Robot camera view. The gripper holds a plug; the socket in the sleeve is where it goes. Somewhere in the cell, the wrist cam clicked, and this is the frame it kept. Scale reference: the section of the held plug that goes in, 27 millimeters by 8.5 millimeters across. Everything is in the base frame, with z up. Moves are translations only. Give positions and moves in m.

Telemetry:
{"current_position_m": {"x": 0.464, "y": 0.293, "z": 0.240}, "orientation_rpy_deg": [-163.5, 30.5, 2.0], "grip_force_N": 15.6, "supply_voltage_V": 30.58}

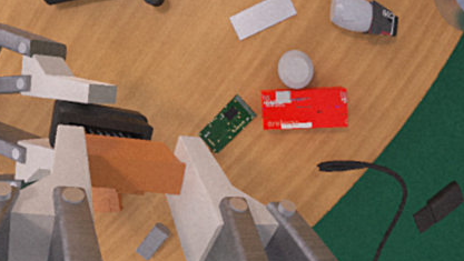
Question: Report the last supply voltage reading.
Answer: 30.58 V
